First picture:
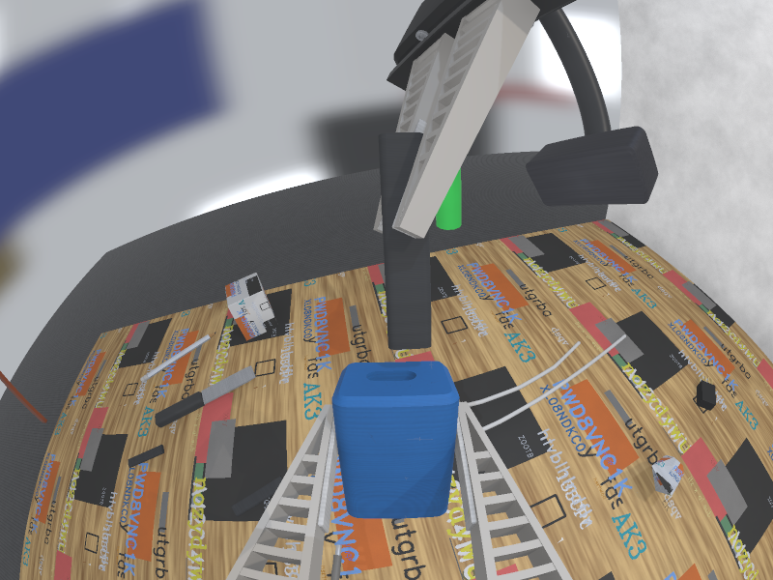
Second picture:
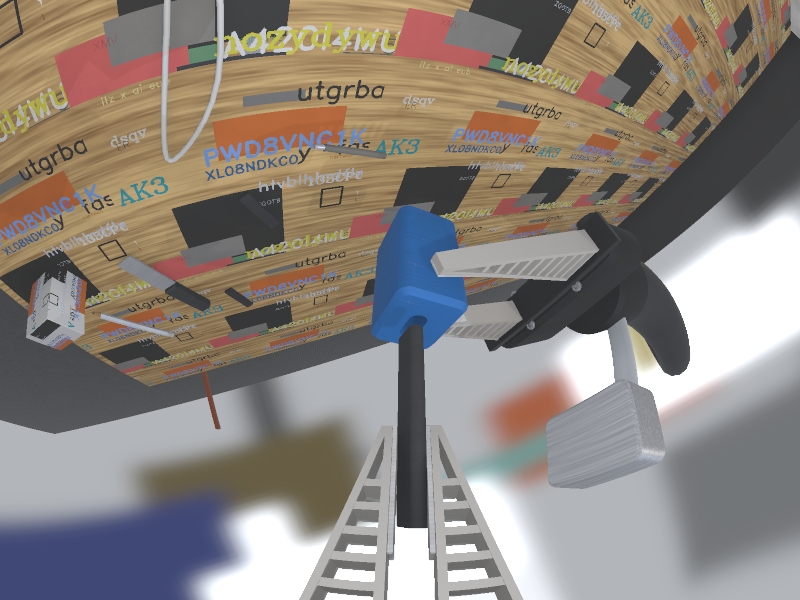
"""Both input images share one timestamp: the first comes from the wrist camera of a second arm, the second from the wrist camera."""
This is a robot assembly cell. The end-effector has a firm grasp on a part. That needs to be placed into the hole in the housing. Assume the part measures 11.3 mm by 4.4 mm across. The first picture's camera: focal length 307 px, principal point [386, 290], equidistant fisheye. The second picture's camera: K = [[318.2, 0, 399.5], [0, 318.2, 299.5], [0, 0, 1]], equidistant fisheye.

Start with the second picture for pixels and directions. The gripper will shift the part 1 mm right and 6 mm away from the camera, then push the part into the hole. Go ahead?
Yes. It's already straight, so go ahead.

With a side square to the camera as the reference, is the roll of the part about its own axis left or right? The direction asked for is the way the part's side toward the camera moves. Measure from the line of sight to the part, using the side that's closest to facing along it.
right

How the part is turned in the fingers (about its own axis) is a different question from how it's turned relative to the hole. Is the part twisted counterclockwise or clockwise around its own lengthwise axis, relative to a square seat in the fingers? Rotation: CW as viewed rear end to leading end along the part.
clockwise
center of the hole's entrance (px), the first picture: [391, 375]
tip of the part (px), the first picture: [410, 346]
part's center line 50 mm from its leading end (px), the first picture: [401, 149]
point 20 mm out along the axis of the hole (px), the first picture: [389, 299]
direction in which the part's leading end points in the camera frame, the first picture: [0.05, 0.98, 0.17]
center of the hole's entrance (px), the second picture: [413, 326]
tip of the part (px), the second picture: [410, 334]
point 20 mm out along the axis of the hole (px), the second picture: [413, 383]
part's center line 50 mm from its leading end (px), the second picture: [411, 512]
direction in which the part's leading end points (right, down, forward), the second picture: [0.01, -0.80, 0.60]
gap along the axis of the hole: 7 mm
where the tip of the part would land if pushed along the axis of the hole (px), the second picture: [410, 315]
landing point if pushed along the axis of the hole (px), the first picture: [410, 370]
